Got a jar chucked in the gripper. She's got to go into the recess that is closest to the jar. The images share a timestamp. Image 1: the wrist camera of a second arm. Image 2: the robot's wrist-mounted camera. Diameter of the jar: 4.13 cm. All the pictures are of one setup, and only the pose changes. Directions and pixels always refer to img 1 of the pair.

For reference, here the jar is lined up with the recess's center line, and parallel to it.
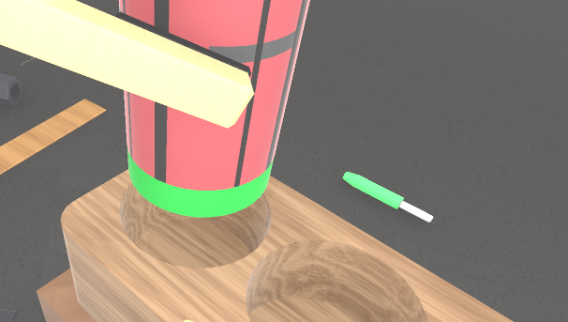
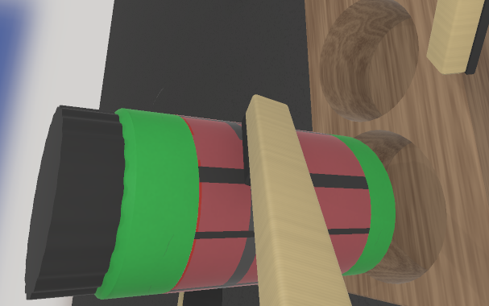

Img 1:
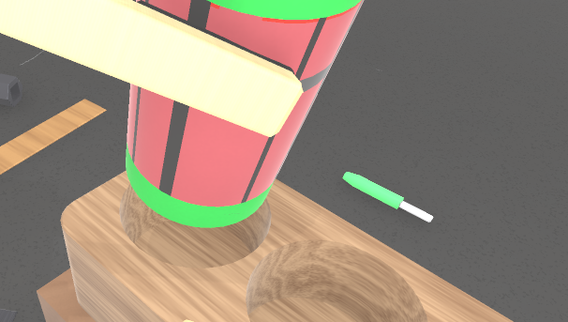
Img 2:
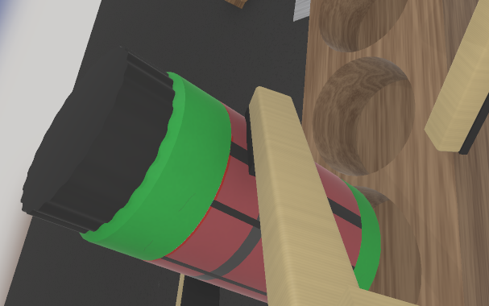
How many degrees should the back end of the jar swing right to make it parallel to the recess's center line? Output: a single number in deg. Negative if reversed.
-7
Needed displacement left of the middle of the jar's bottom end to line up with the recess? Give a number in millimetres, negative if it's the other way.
0
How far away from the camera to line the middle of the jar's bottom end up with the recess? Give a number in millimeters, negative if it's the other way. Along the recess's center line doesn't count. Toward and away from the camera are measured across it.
4
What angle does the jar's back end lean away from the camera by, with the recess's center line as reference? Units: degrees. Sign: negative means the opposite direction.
-10
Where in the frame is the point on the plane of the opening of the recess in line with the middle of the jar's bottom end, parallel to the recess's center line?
(194, 218)

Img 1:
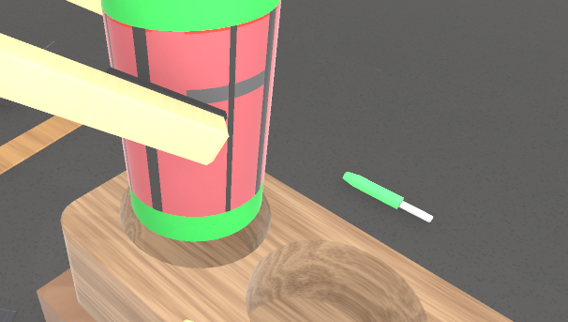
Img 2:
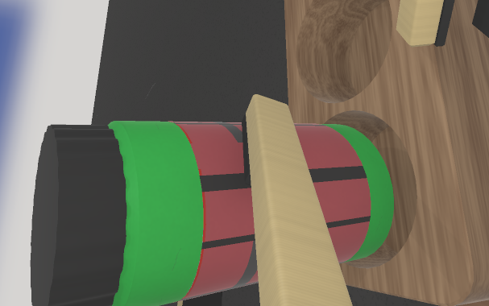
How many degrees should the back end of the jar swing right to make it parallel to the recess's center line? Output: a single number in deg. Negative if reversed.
5
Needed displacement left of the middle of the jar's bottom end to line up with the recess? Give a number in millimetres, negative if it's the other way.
0
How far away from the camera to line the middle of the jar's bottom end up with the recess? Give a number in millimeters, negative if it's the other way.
-2
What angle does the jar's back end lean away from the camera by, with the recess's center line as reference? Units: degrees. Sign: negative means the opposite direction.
3
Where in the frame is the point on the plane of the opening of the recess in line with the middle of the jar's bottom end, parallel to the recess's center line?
(196, 204)

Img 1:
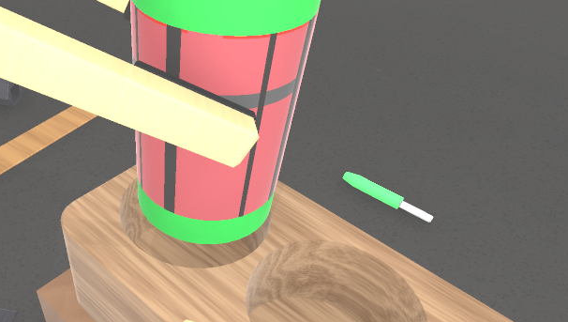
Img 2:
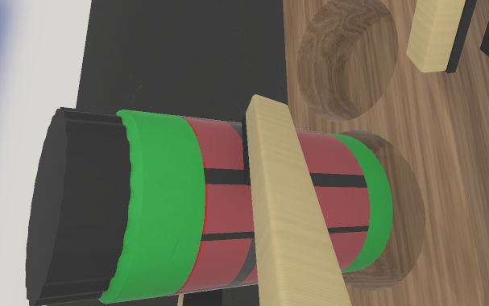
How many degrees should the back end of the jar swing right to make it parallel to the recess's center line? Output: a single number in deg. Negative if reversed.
0
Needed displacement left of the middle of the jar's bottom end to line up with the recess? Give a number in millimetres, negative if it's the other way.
2
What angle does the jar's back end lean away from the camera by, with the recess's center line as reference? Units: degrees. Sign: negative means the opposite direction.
0
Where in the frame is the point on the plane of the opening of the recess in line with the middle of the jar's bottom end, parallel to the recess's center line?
(203, 208)

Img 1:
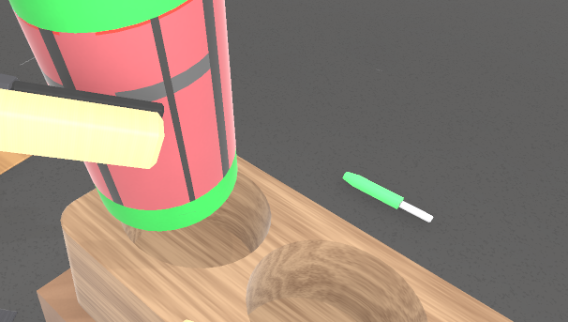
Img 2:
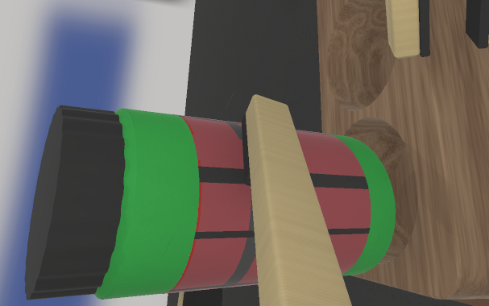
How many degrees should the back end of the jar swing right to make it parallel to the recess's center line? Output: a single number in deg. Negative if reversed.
10
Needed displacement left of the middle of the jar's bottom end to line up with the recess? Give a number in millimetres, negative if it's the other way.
-9
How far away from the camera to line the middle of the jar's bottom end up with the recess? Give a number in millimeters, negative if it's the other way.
1
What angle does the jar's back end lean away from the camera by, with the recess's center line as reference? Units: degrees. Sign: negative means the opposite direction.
-9
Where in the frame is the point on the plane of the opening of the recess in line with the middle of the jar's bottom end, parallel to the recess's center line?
(167, 209)
